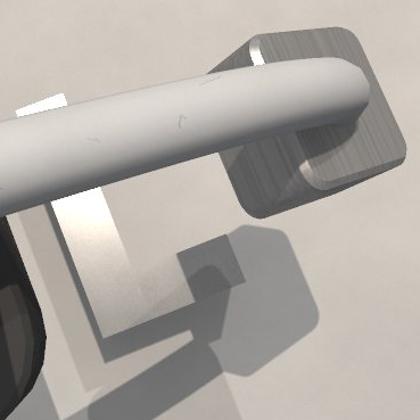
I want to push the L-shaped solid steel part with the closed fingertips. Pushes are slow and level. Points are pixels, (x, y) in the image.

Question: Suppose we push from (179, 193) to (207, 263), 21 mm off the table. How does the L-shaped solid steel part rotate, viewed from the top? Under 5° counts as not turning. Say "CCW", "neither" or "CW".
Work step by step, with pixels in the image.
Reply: In the image, it goes mostly down.
The center of mass is at (112, 235).
The push's line passes right of the center of mass.
Pushing down, right of the center of mass, turns it clockwise.
Answer: CW
